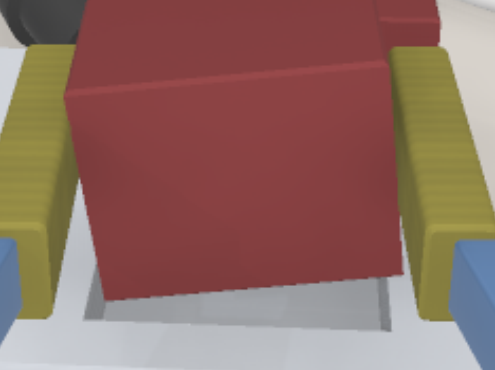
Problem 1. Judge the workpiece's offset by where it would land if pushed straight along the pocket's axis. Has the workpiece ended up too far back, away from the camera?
Yes

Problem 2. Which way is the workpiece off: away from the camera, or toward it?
away

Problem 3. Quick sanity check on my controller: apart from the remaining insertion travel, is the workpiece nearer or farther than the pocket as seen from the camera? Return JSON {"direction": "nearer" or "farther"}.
{"direction": "farther"}

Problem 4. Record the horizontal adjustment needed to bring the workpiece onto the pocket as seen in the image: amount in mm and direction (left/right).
1.3 mm left

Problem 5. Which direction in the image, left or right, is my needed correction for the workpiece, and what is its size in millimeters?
Left, 1.3 mm

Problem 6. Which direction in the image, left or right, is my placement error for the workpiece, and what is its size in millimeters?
Right, 1.3 mm

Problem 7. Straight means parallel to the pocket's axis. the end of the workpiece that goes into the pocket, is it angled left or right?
right

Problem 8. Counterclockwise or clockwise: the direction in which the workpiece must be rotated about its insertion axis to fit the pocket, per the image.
clockwise

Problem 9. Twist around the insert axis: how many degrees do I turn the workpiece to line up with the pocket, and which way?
3°, clockwise

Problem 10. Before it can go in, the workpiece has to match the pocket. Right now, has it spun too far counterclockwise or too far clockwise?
counterclockwise
